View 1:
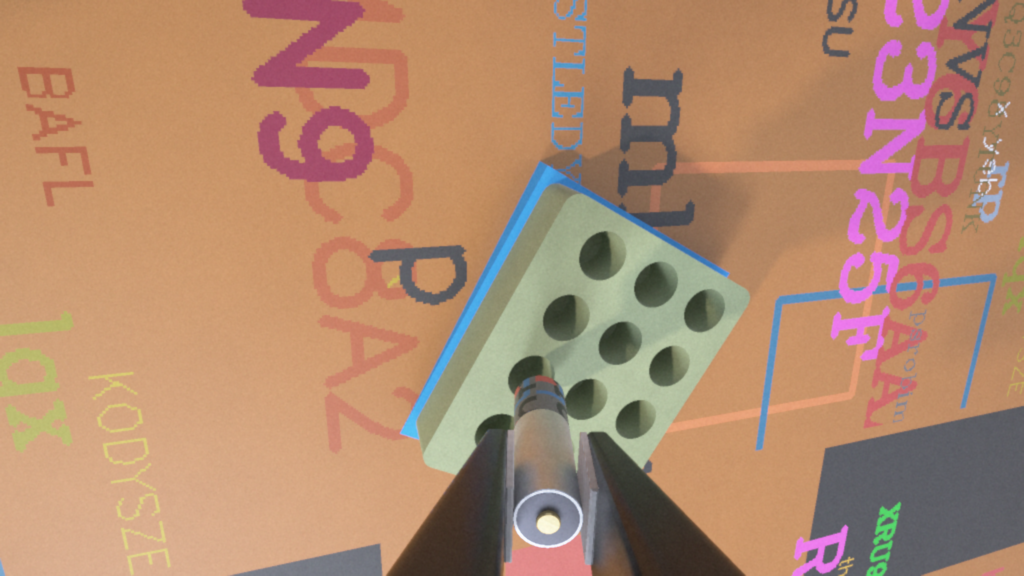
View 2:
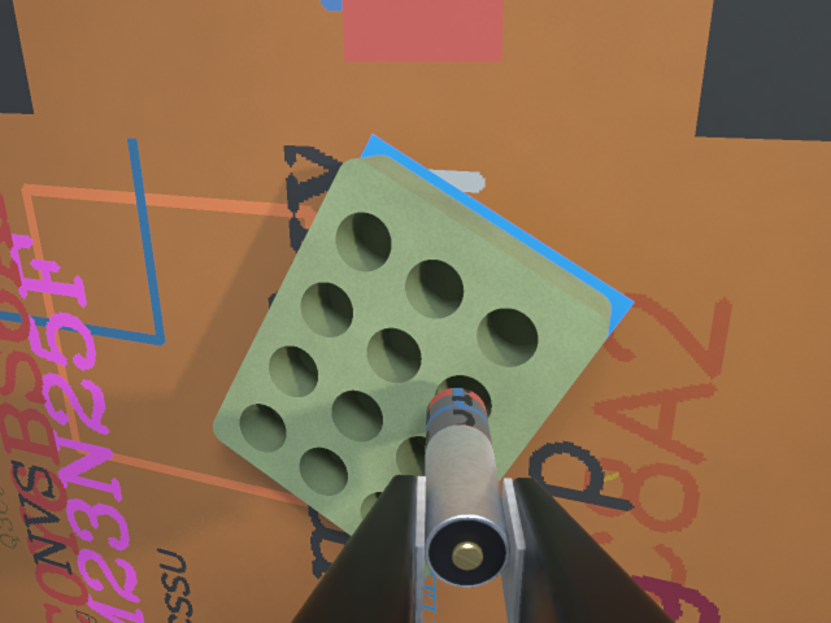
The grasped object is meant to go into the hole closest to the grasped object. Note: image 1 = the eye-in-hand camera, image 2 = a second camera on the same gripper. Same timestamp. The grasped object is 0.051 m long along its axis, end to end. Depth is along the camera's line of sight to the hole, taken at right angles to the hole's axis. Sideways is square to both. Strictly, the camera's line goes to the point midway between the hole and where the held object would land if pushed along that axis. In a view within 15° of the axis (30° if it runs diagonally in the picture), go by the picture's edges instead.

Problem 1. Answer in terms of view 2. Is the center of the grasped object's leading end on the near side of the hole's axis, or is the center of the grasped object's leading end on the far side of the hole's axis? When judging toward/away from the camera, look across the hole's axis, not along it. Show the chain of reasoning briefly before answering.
View 2: leading end at [456, 414], hole at [462, 402]
View 1: leading end at [539, 397], hole at [531, 377]
Let g be the gap along the axis, d the offset away from view 2's camera, and s the offset to the right in view 2
s ≈ 0.1 mm
In view 2 it looks 3.2 mm out along the axis: 0.46 g + 0.89 d = 3.2
In view 1 it looks 5.9 mm out along the axis: 0.56 g - 0.45 d - 0.7 s = 5.9
Solving: g = 9.6 mm, d = -1.4 mm
Answer: Near side
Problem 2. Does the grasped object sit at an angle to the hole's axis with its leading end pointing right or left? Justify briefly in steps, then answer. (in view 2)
Leading end at [456, 414]
50 mm back along its center line: [467, 553]
If it were straight, that would be at [382, 535]
The difference has a component of 81.8 px right
At about 6.1 px/mm, that's 81.8 / 6.1 = 13.4 mm
Its tail end leans asin(13.4 / 50) = 16° that way, so its leading end points left
Answer: Left
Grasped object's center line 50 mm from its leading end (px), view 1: [548, 519]
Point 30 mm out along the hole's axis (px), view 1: [567, 433]
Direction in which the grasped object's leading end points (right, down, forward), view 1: [0.01, -0.30, 0.95]
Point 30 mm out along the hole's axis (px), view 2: [428, 458]
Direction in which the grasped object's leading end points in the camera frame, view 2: [0.01, -0.30, 0.95]
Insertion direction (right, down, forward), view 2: [0.29, -0.26, 0.92]
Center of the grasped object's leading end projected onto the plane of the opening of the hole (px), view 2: [465, 399]
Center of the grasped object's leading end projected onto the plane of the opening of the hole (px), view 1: [529, 381]
